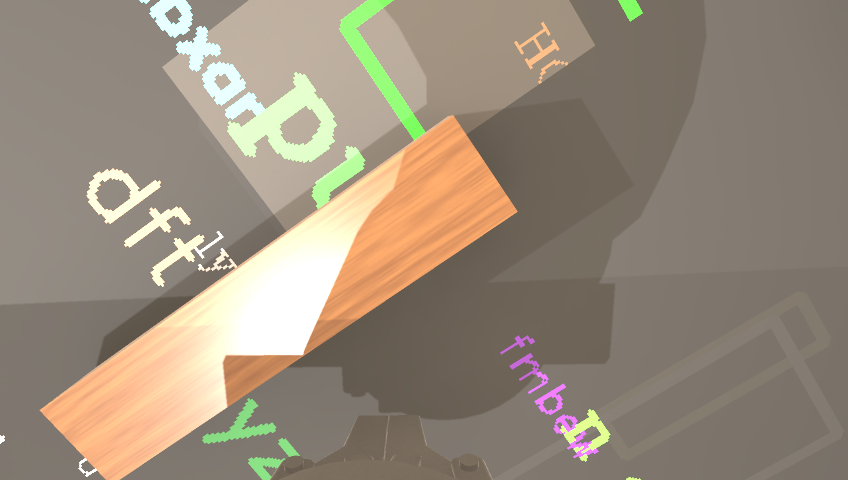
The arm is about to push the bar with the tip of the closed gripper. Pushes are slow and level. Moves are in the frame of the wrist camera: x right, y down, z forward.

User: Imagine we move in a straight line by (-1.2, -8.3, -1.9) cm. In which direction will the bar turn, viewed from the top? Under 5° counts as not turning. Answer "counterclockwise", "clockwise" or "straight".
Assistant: counterclockwise

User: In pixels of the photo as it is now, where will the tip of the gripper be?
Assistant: (333, 135)

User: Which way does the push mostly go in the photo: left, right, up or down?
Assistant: up

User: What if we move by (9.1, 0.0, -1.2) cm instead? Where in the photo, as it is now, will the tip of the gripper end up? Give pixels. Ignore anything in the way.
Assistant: (738, 462)
